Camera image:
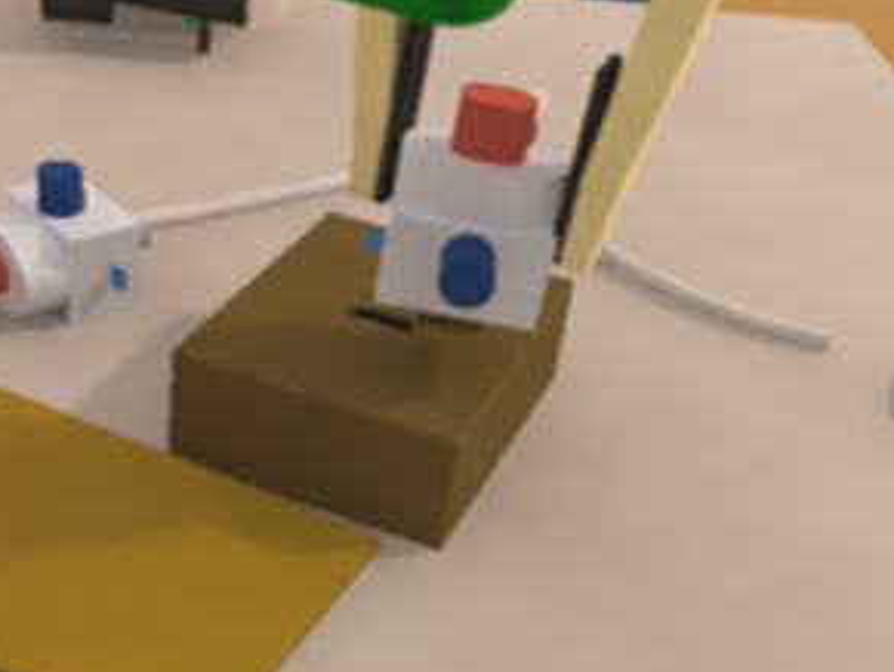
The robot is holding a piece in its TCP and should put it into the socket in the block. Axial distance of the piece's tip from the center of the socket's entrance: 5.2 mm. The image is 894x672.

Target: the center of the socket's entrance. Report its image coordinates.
(382,317)

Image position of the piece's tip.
(447,325)

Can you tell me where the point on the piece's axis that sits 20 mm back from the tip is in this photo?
(470,226)

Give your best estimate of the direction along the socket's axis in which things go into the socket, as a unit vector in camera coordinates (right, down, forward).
[-0.09, 0.84, 0.54]

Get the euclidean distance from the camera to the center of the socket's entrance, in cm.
27.6 cm

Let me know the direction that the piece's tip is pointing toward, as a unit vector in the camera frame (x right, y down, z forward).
[-0.15, 0.82, 0.56]

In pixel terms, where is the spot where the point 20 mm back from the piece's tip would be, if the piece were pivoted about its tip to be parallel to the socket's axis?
(462,224)

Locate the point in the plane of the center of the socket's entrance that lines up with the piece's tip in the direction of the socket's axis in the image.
(443,350)

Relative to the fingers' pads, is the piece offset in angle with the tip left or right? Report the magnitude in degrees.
0.0°

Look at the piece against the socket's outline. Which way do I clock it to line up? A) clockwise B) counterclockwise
A

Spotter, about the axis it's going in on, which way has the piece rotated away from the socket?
Counterclockwise

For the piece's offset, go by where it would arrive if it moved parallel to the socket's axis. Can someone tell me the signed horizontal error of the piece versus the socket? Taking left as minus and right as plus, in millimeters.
+11.8 mm

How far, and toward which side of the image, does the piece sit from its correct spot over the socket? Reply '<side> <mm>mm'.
right 11.8mm

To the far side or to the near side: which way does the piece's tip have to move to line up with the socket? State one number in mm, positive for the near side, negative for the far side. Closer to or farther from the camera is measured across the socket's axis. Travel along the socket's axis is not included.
-8.7

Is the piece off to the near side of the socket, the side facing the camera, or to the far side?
near

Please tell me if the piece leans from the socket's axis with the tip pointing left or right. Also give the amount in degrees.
Left, 3.7°
